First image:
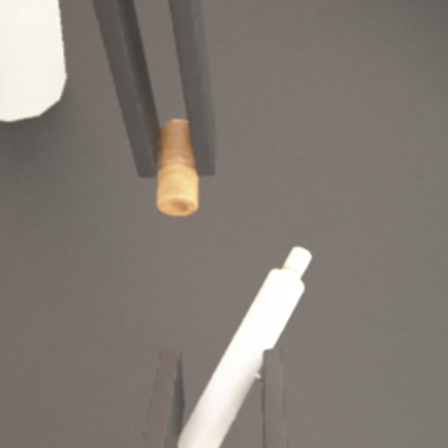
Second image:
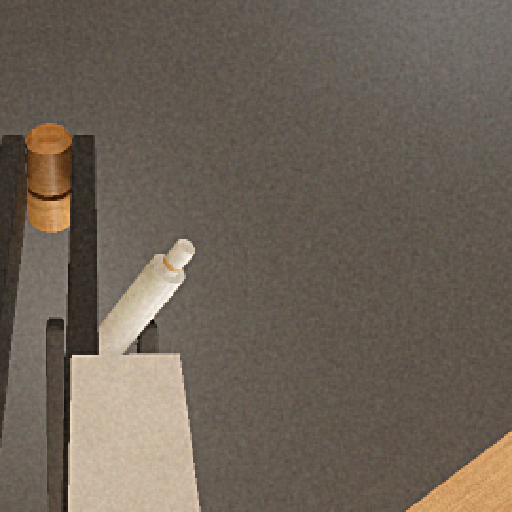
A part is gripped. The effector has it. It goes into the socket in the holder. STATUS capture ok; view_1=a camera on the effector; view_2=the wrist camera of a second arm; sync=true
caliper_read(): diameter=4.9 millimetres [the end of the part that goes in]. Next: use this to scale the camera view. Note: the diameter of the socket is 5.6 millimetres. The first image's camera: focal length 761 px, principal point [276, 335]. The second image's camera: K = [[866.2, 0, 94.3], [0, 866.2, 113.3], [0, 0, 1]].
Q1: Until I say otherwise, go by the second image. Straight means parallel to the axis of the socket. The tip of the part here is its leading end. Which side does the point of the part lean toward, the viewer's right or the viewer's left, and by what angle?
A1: The viewer's right, 28°
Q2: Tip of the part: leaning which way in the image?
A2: Right
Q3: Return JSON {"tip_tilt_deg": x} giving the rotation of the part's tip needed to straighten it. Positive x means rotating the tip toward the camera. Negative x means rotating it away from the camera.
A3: {"tip_tilt_deg": 2}
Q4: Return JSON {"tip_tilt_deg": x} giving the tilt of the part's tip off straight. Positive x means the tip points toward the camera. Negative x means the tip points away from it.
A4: {"tip_tilt_deg": -2}
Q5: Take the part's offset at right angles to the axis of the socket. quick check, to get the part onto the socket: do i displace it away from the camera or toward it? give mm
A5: toward the camera, 5 mm
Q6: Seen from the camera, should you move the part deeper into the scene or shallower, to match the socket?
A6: Shallower
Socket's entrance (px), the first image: [177, 206]
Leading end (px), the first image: [302, 253]
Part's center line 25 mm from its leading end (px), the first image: [256, 335]
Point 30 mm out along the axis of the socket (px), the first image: [174, 316]
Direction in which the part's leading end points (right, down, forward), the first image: [0.45, -0.84, 0.31]
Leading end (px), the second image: [186, 246]
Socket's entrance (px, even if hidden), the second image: [51, 217]
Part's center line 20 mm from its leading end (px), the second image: [144, 297]
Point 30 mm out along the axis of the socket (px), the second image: [55, 307]
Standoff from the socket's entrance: 12 mm
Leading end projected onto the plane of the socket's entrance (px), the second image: [190, 207]
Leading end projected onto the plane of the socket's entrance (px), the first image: [300, 210]
